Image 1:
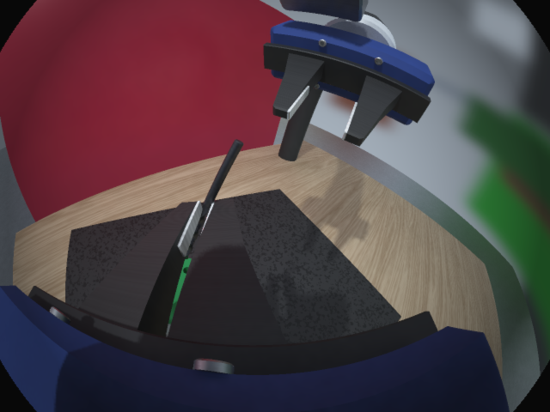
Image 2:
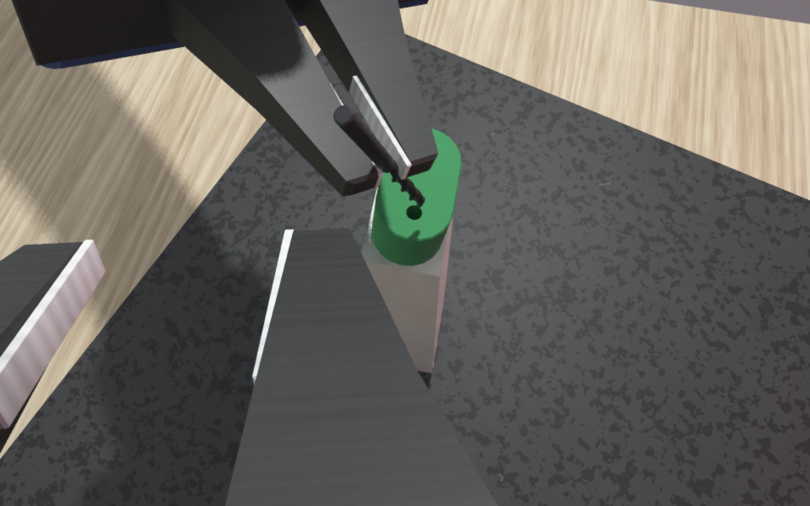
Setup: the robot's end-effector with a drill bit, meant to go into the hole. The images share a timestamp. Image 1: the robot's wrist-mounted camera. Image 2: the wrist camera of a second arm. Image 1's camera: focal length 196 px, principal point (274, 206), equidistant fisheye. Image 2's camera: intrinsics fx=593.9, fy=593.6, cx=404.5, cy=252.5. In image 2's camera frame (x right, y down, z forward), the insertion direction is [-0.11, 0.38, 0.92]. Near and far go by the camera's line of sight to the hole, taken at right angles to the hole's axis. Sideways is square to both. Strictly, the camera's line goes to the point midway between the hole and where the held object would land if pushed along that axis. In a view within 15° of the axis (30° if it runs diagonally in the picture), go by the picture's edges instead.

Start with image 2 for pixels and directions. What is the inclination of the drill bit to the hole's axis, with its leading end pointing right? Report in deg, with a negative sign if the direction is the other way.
15
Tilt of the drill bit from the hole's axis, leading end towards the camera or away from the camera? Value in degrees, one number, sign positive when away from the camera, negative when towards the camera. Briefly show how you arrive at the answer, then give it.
Leading end at (420, 202)
50 mm back along its center line: (364, 138)
If it were straight, that would be at (457, 75)
The difference has a component of 71.7 px towards the camera
At about 4.64 px/mm, that's 71.7 / 4.64 = 15.5 mm
Its tail end leans asin(15.5 / 50) = 18° that way, so its leading end points away from the camera
So: 18
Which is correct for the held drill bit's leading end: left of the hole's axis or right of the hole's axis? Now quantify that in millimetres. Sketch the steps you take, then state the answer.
Leading end at (420, 202), hole at (414, 212)
Gap along the axis ≈ 8.1 mm
Pushed straight in, it lands at (416, 216)
Its miss has a component of 3.7 px right
Scale that way ≈ 3.71 px/mm
Offset = 3.7 / 3.71 = 1.0 mm
So: right, 1.0 mm
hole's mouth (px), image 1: (187, 270)
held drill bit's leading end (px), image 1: (184, 258)
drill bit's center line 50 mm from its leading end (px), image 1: (224, 169)
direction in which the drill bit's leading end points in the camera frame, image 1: [-0.52, 0.76, 0.40]
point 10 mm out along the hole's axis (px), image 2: (418, 195)
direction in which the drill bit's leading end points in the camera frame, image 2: [0.22, 0.14, 0.96]
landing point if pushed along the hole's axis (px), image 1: (187, 268)
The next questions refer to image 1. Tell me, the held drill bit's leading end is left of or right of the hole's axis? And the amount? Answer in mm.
right, 0.5 mm
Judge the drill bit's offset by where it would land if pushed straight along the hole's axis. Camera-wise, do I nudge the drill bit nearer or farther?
nearer
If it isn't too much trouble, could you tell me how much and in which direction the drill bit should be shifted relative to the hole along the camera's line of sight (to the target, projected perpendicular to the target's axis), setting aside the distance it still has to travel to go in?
1.2 mm toward the camera
